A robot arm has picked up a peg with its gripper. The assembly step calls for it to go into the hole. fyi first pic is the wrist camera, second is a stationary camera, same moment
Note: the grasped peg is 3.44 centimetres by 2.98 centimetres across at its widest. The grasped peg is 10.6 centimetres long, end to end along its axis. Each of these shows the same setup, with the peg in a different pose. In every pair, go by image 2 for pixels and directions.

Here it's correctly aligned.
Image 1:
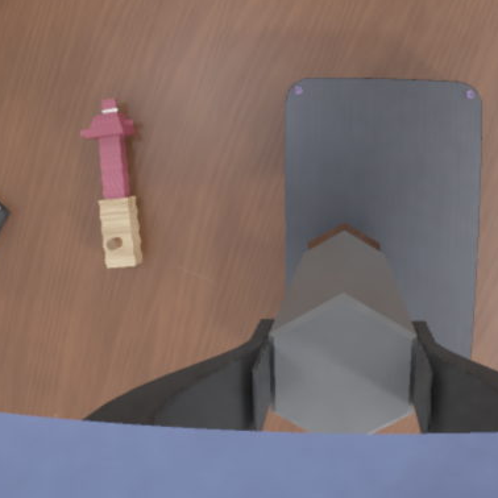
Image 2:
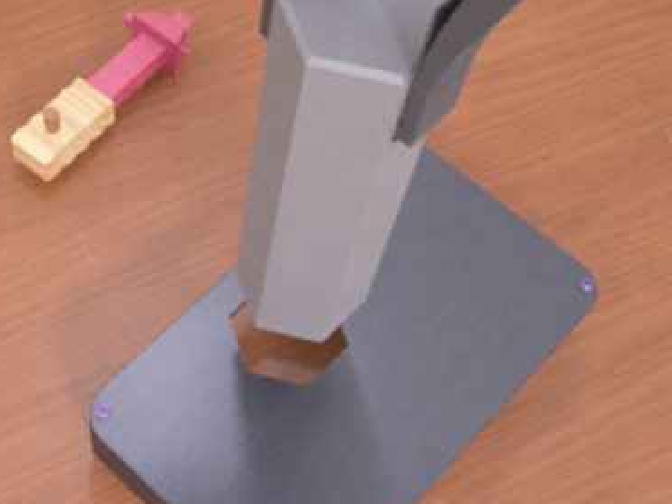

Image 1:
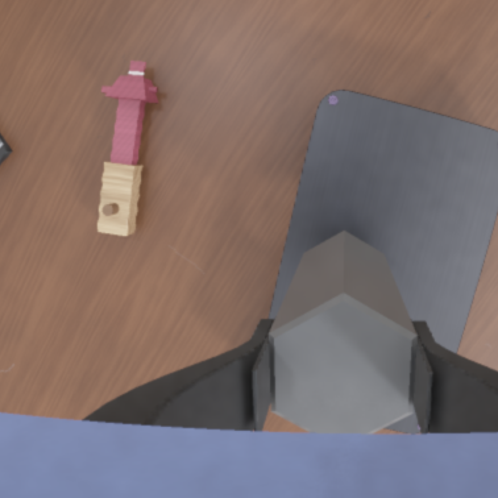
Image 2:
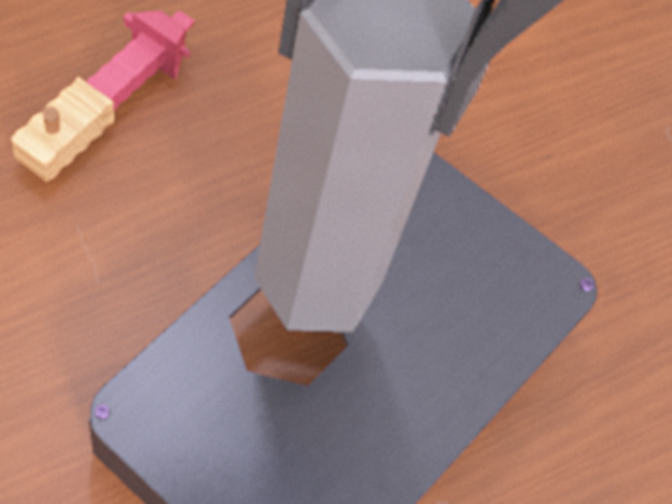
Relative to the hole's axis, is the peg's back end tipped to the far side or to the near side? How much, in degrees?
0°
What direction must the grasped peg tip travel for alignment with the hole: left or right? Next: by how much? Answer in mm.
4.3 mm left

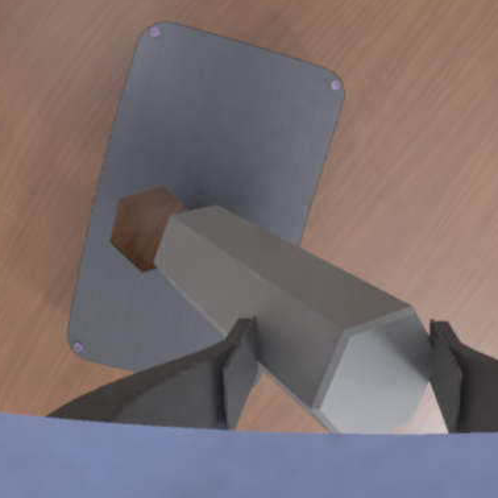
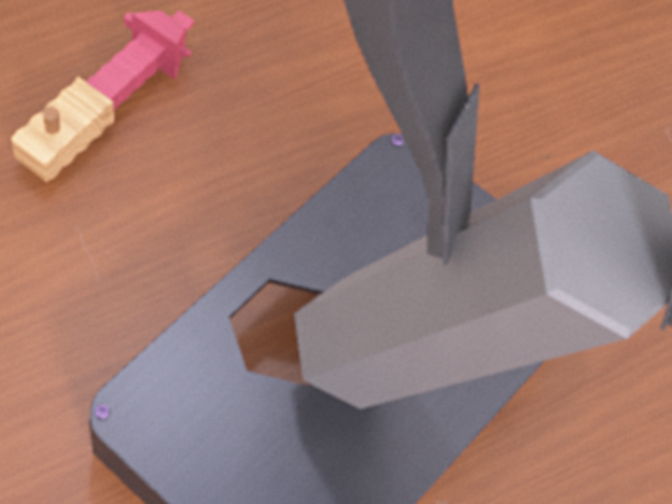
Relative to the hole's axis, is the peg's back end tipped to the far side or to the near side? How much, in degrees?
9° to the near side
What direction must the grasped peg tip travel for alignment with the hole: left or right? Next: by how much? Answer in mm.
16.7 mm left

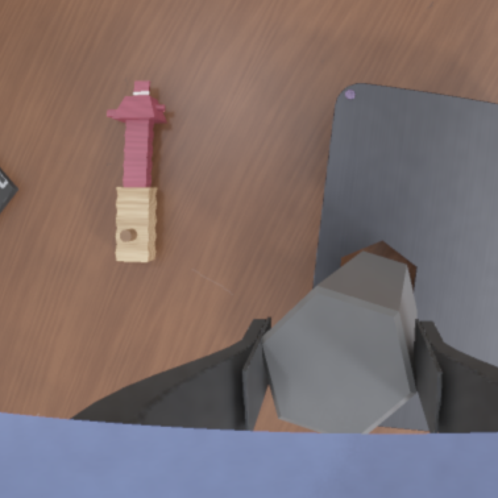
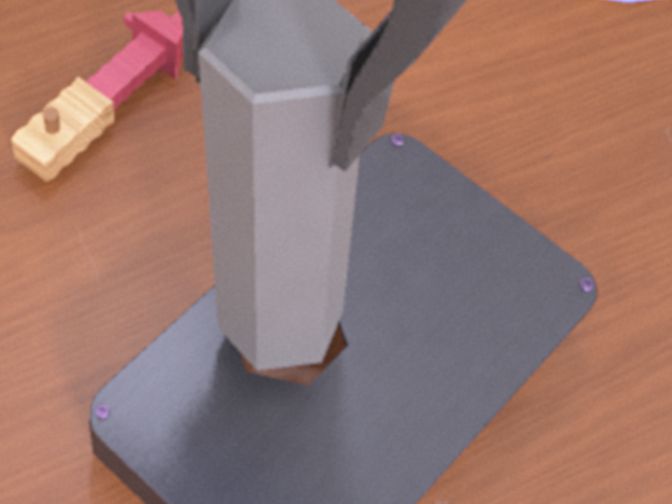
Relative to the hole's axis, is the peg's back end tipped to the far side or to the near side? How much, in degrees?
4° to the far side
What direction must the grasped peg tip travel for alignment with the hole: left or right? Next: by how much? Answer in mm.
2.8 mm right

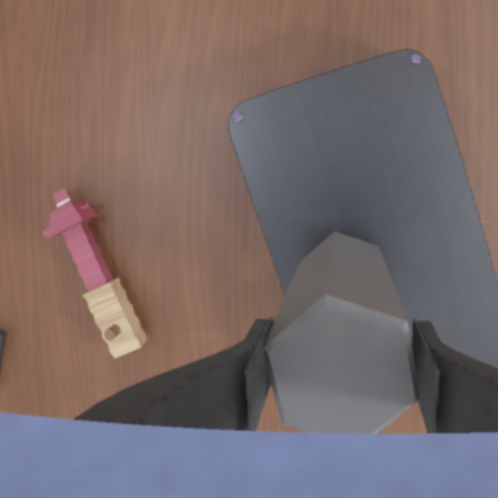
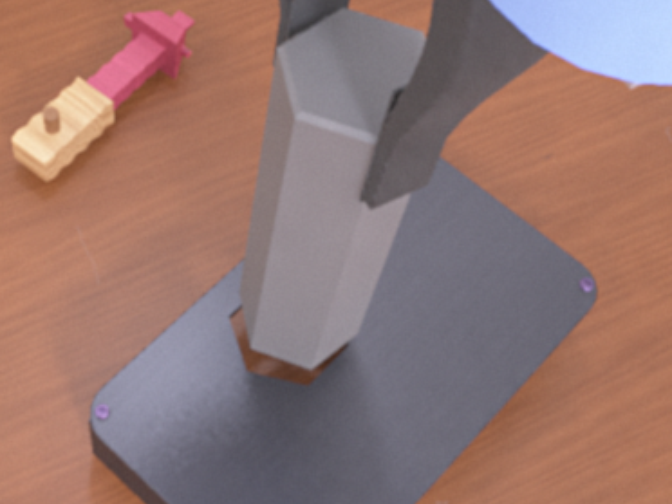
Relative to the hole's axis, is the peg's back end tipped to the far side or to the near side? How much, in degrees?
0°
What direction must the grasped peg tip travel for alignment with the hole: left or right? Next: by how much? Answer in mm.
1.3 mm left
